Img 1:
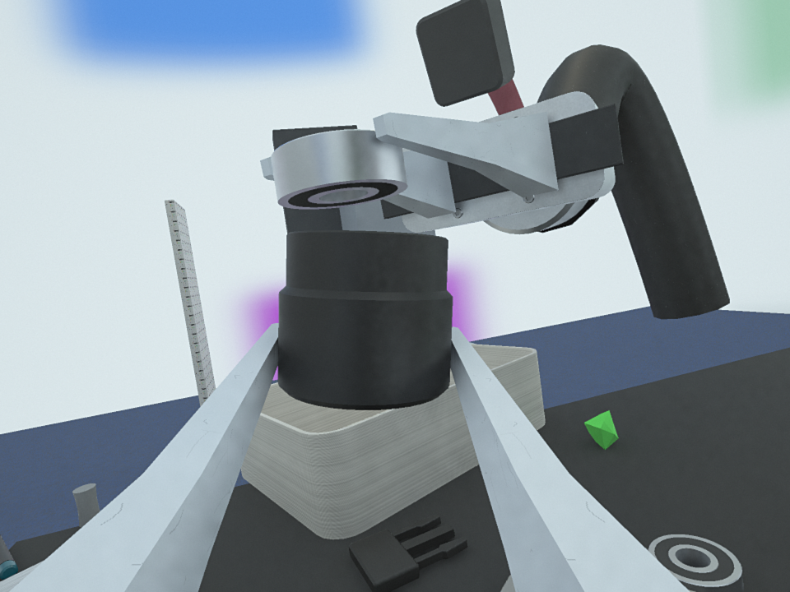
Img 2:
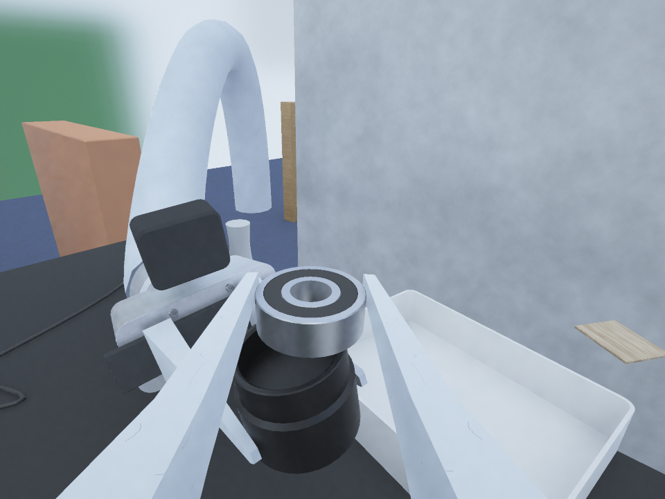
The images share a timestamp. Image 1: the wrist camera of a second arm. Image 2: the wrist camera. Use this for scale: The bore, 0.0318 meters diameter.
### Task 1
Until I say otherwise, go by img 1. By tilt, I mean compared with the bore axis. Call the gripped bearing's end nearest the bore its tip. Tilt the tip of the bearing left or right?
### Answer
Left
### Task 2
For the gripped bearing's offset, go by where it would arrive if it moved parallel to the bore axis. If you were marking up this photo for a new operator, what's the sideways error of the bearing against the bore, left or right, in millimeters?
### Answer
Left, 6.1 mm
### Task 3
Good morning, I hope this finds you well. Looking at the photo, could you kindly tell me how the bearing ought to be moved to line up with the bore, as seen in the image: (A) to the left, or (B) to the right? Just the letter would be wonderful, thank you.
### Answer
B
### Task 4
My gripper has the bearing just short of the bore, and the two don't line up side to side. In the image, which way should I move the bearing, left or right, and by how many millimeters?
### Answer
Right, 6.1 mm
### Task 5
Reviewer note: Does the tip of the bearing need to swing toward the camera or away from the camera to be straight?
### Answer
The tip needs to swing 2° away from the camera.
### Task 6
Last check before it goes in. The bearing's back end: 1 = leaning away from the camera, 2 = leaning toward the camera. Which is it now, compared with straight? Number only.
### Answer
1
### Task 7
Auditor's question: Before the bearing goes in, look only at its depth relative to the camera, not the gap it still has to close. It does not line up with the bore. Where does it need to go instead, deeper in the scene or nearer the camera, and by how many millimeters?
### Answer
Nearer the camera, 6.7 mm
